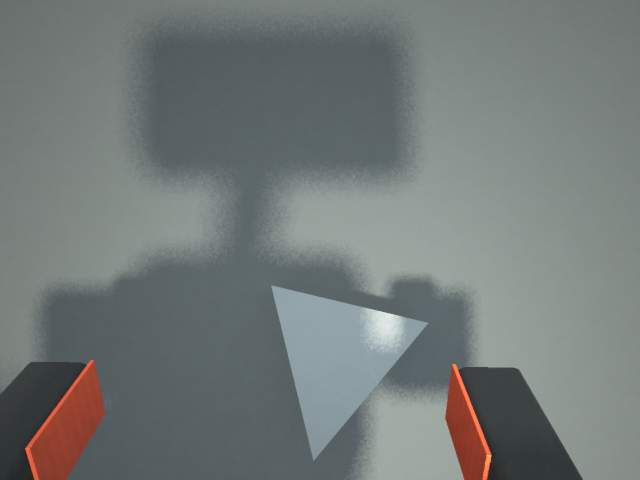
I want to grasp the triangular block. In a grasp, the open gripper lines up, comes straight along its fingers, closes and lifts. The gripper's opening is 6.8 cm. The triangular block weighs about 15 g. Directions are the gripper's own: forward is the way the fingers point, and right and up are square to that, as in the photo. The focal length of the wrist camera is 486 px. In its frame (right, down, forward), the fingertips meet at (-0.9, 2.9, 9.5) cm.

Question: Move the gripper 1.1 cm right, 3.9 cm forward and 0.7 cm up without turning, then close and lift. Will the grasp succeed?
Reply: No.

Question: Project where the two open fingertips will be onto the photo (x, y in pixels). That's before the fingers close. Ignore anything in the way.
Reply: (200, 268) and (459, 271)

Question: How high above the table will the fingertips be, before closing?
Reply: 2.8 cm
